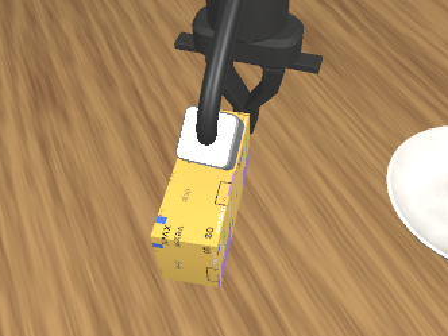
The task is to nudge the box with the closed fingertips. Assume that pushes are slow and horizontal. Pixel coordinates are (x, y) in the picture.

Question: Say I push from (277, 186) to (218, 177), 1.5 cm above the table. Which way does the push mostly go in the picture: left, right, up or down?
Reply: left

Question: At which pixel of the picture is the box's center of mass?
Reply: (207, 193)

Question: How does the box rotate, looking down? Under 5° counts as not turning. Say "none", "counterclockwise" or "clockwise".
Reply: counterclockwise
